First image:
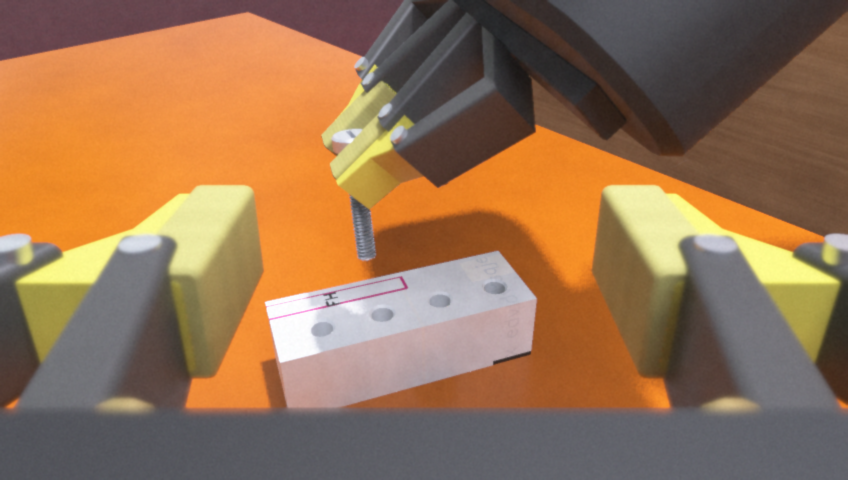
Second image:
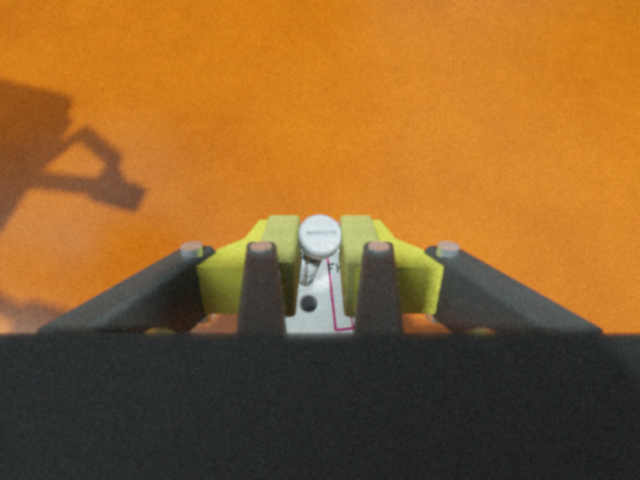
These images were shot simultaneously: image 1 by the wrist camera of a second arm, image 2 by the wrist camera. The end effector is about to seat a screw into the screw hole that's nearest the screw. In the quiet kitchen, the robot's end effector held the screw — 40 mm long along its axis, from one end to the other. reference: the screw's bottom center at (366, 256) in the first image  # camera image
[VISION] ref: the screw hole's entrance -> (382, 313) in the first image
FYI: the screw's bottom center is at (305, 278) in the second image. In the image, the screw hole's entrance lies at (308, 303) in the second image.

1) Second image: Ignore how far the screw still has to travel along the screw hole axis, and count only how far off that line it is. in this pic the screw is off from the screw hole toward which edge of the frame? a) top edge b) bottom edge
a
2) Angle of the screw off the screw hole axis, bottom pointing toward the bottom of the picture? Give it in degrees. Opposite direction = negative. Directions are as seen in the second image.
2
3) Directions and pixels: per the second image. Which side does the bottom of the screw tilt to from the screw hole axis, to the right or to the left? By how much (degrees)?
left, 8°
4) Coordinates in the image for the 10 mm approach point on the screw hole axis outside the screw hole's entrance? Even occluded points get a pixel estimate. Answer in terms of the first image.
(381, 289)
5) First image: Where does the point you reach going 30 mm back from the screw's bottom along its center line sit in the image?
(355, 166)
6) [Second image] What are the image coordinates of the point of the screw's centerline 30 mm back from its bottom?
(316, 247)
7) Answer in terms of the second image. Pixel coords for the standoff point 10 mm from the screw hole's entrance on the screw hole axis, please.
(308, 298)
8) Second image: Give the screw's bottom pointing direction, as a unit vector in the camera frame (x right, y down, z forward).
[-0.14, 0.40, 0.91]
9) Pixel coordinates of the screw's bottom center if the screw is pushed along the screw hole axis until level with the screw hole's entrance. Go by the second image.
(307, 294)
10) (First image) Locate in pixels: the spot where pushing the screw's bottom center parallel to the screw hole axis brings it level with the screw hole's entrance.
(371, 316)
